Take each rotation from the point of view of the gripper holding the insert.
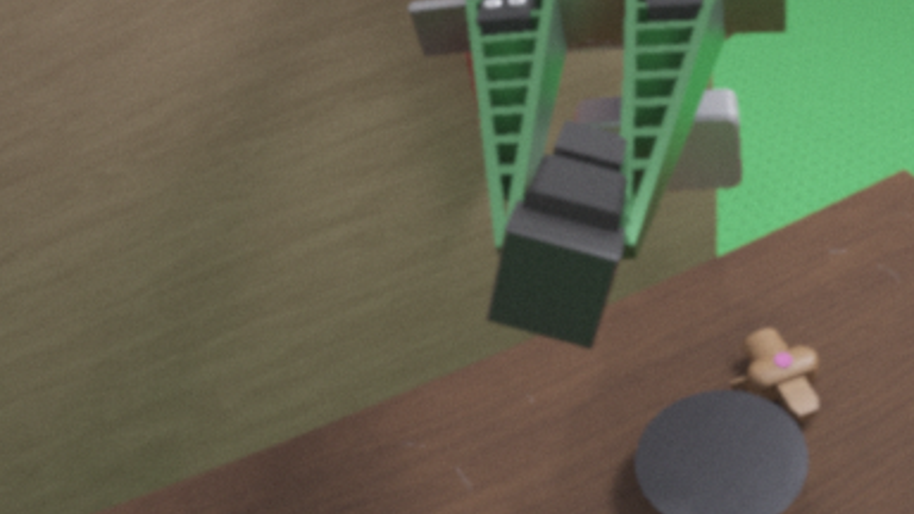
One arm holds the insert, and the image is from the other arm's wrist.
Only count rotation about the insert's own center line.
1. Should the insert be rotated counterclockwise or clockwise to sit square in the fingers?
Clockwise
